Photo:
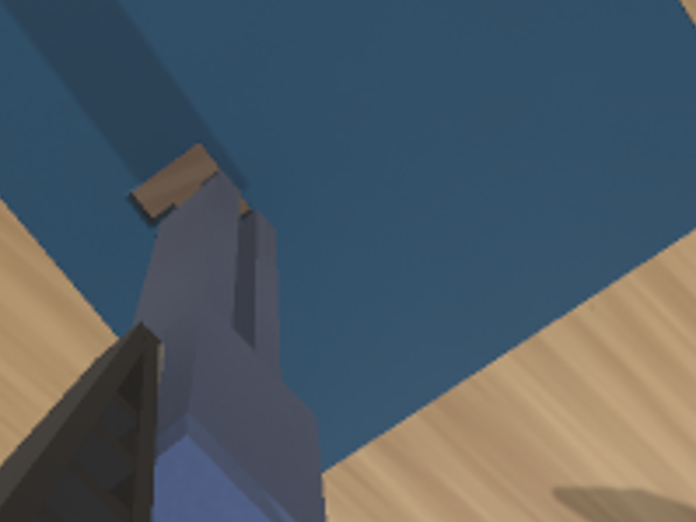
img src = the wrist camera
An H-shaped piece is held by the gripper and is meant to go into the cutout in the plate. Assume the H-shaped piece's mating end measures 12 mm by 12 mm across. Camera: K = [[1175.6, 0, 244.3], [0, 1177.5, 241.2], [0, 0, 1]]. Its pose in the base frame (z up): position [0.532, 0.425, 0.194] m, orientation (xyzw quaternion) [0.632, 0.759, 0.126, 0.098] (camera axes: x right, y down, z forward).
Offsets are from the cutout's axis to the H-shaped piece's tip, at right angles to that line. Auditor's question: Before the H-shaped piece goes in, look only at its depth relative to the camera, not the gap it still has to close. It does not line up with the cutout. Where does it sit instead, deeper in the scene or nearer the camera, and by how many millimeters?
Deeper in the scene, 2 mm
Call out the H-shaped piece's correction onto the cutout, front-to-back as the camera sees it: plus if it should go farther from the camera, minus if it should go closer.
-2 mm
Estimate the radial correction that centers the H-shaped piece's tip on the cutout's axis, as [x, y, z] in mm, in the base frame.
[-1.2, -4.5, 0.0]
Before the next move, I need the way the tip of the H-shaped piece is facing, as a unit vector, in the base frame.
[0.00, 0.02, -1.00]
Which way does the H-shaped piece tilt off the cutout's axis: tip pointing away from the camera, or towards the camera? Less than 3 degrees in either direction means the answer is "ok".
ok
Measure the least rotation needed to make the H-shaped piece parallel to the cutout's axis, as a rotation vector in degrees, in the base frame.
[-1, 0, 0]
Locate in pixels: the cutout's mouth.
(190, 205)
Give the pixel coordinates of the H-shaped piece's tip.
(218, 225)
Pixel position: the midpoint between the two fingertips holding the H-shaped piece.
(205, 427)
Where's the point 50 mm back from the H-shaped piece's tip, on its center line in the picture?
(201, 366)
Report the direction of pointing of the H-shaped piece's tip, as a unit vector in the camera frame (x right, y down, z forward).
[0.01, -0.31, 0.95]
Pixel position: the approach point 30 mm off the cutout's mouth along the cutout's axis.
(182, 273)
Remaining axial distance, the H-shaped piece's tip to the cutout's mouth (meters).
0.004 m
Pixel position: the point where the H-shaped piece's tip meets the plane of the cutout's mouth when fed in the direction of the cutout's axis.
(218, 218)
